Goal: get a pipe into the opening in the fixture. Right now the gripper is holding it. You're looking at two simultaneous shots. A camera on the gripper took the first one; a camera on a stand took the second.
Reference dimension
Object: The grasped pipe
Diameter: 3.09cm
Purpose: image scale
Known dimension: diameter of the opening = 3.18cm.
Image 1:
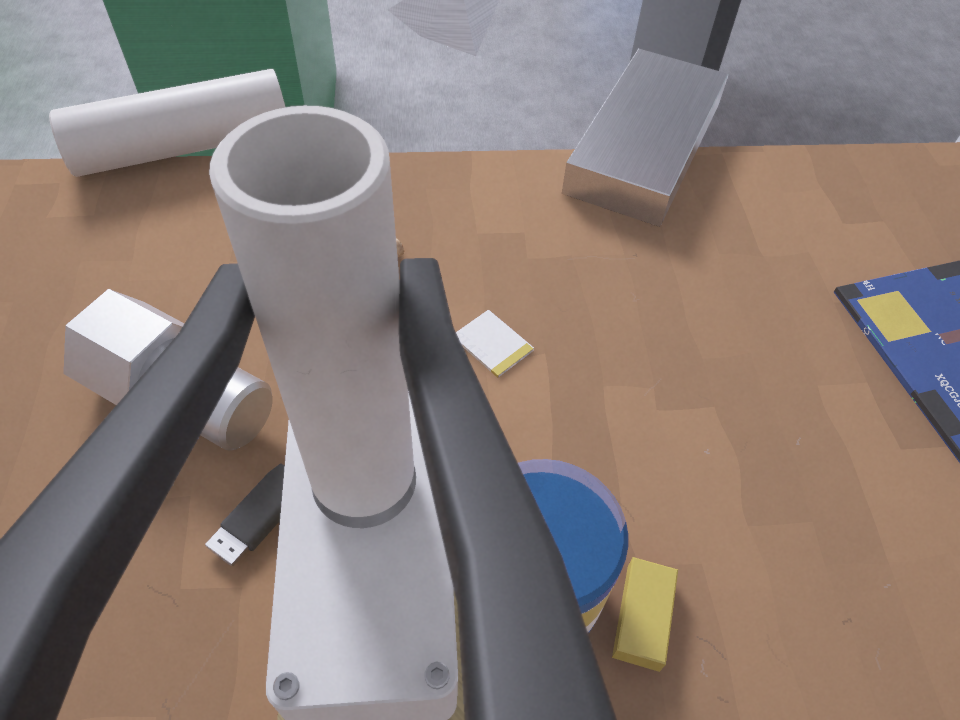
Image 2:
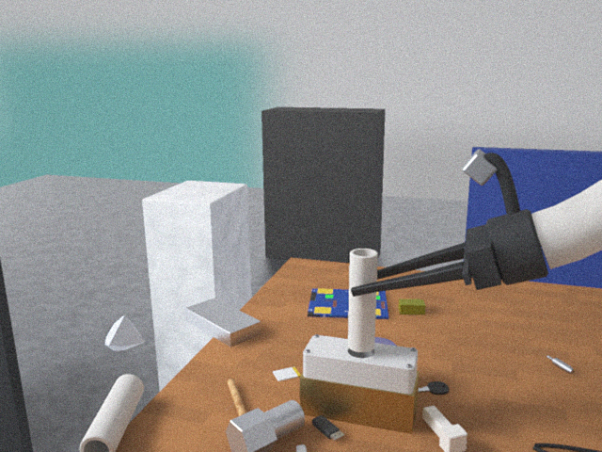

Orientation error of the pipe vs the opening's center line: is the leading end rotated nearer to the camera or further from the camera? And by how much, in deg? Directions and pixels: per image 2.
0°
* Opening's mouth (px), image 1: (364, 479)
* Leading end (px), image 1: (361, 468)
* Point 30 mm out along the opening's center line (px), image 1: (354, 428)
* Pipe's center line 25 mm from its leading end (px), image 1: (353, 425)
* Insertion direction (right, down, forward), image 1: [-0.03, 0.59, 0.81]
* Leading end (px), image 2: (361, 345)
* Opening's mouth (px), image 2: (361, 351)
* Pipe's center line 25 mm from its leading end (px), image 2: (361, 326)
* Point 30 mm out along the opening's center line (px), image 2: (361, 328)
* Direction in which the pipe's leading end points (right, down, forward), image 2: [0.01, 0.96, 0.29]
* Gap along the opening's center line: 7.2 mm
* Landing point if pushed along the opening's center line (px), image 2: (361, 351)
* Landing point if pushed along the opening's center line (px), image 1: (364, 479)
